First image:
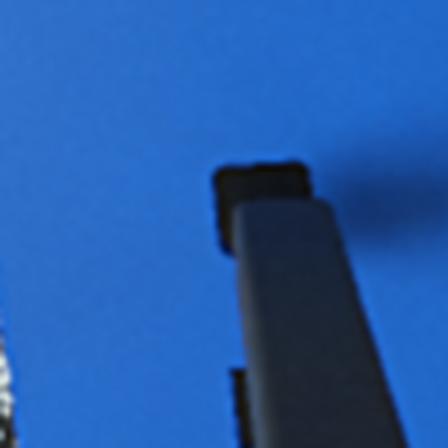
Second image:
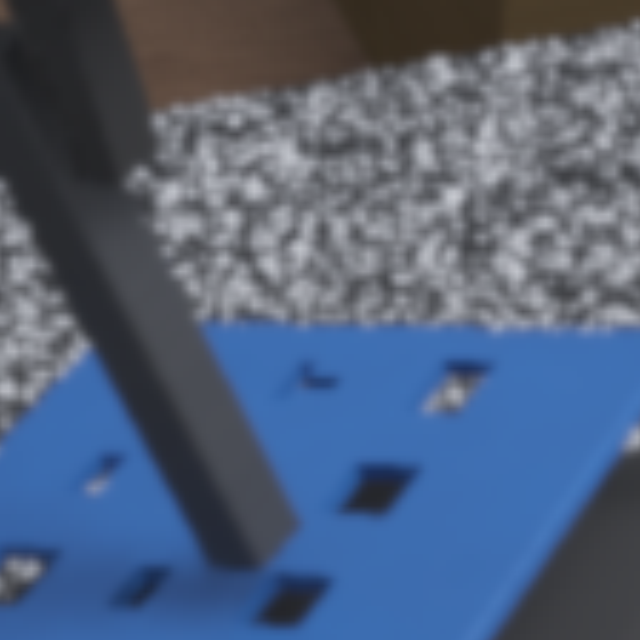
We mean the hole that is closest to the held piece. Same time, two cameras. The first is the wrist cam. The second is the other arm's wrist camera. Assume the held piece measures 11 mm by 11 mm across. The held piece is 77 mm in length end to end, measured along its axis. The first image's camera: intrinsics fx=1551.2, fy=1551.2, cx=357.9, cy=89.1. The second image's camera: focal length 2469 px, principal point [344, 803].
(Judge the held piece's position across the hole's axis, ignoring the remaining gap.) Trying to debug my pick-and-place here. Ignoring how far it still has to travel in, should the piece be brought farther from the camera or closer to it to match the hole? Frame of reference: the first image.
Closer
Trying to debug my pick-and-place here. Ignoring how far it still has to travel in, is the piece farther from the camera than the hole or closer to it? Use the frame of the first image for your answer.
Farther
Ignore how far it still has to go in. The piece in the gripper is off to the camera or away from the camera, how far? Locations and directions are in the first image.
Away from the camera, 0.9 mm.
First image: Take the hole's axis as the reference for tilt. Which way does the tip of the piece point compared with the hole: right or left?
Left
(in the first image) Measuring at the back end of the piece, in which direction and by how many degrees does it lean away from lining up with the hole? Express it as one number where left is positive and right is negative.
-7°
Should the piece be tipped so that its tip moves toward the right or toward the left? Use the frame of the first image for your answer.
Its tip should move toward the right.
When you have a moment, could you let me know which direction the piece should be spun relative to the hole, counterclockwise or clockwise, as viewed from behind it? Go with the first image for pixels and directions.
Counterclockwise
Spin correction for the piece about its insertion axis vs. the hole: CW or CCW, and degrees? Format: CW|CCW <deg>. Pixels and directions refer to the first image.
CCW 4
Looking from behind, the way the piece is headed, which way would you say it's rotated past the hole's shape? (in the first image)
Clockwise.
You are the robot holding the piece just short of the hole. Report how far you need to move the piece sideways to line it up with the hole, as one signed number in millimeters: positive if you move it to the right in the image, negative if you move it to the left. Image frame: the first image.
-2.7 mm
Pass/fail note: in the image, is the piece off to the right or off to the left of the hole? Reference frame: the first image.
Off to the right
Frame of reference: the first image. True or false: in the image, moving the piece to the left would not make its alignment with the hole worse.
True
